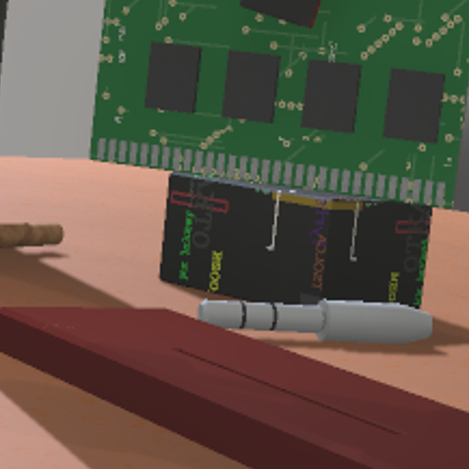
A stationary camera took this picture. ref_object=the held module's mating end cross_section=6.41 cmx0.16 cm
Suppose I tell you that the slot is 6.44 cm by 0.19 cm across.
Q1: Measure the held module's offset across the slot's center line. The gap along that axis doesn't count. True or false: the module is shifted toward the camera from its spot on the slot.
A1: False
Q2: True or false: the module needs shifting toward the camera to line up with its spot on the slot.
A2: True
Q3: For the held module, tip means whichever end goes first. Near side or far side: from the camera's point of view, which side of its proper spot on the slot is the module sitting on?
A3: Far side
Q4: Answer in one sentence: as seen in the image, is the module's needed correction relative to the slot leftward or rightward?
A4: Its needed correction is rightward.
